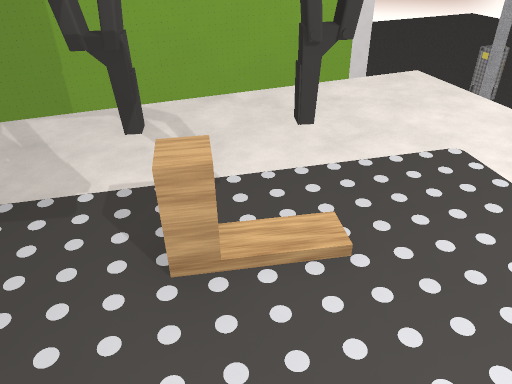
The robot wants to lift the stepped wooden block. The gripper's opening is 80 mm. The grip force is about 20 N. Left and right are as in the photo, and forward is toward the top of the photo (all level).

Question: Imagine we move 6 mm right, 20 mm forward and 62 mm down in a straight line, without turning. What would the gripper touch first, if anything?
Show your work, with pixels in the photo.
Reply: Path of the gripper's tip: [220, 125] to [238, 201]
Height above the table: 87 mm to 25 mm
After 22 mm, a finger hits the stepped wooden block at [155, 142].
Answer: The stepped wooden block
